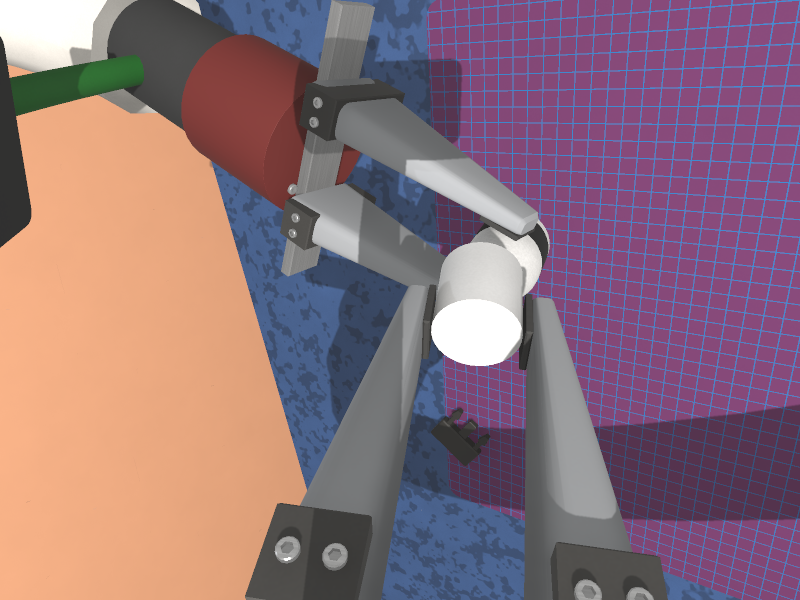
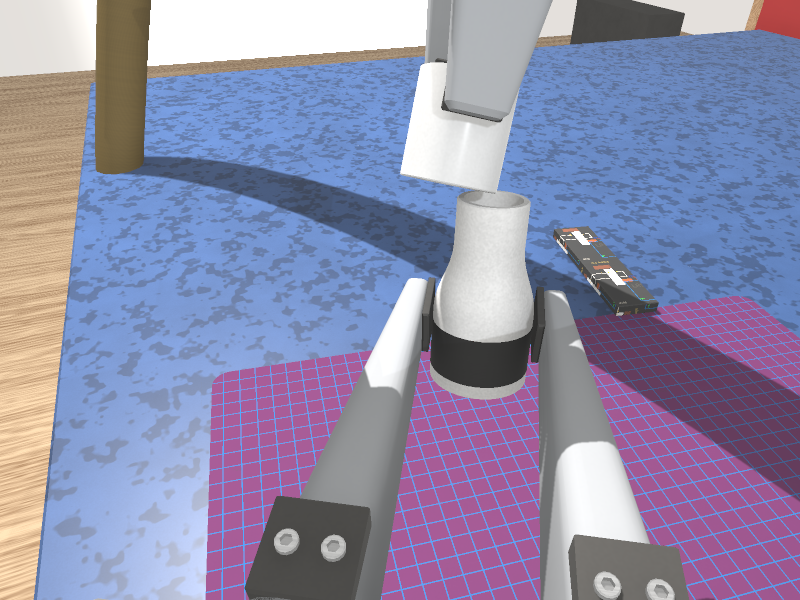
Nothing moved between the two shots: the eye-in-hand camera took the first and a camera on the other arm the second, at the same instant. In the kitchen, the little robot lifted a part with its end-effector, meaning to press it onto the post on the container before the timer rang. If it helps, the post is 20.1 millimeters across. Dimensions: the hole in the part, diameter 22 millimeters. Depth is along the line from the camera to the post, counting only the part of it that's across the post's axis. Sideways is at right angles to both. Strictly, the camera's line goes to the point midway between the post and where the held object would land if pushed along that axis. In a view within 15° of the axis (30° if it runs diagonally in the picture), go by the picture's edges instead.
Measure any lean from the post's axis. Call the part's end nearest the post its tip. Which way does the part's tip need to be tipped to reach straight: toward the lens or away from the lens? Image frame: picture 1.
Away from the lens, by 6°.
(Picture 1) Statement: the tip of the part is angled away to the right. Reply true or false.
false
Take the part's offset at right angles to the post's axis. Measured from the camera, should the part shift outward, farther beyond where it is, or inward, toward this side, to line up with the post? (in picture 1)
Outward
